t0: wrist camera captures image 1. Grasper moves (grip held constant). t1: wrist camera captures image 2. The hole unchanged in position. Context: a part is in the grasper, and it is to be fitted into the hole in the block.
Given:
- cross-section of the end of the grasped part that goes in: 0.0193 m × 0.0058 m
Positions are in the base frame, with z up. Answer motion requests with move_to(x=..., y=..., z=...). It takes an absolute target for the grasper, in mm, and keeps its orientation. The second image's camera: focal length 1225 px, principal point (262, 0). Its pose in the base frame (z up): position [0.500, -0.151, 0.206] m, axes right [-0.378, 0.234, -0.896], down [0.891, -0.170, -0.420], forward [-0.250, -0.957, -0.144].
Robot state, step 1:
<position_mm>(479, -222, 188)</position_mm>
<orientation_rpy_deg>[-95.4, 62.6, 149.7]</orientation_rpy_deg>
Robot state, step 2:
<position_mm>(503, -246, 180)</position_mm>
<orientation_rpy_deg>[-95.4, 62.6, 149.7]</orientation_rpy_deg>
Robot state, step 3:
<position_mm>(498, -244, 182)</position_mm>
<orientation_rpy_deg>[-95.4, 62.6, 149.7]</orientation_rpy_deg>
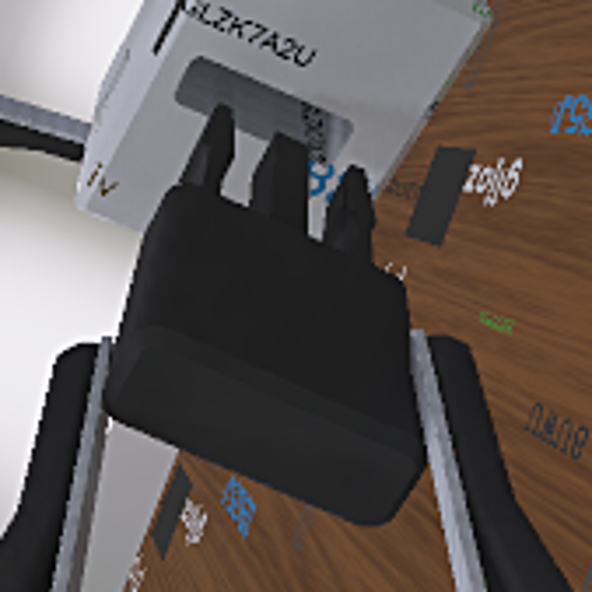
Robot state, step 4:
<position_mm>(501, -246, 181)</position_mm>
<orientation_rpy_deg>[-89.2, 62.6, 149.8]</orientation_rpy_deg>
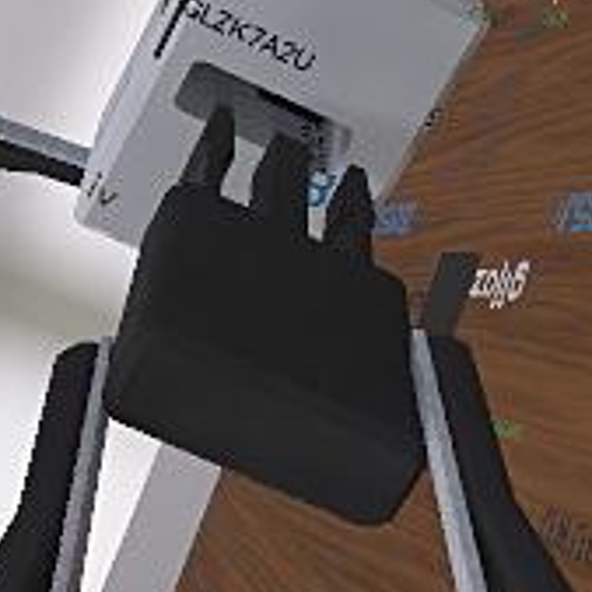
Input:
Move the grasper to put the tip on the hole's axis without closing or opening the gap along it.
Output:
move_to(x=501, y=-246, z=183)
